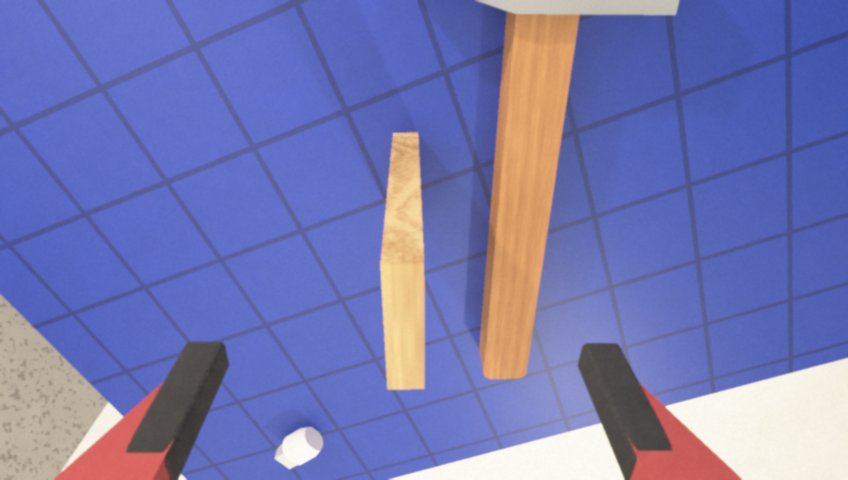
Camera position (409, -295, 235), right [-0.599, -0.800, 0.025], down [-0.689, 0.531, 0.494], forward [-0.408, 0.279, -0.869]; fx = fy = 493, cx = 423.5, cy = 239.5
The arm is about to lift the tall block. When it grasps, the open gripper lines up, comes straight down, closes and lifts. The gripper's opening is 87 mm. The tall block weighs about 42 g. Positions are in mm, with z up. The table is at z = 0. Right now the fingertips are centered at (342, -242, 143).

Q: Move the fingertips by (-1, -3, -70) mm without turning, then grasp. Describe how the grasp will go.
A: It's held firmly, and lifts cleanly.

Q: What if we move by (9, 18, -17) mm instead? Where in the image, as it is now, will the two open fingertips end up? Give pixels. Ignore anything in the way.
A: (180, 320) and (491, 322)

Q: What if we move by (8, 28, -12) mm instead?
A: (150, 354) and (465, 355)
